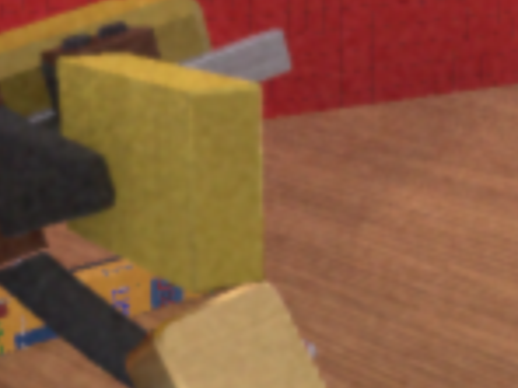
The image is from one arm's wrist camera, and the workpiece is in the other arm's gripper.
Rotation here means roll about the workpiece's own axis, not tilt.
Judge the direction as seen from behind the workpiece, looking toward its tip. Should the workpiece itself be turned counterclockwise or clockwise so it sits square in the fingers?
Clockwise

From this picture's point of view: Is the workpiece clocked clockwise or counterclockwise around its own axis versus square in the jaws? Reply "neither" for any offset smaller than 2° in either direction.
Clockwise

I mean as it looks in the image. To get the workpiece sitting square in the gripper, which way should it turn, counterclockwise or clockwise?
Counterclockwise

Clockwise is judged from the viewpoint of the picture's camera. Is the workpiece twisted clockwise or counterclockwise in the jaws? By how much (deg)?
Clockwise, 12.4°
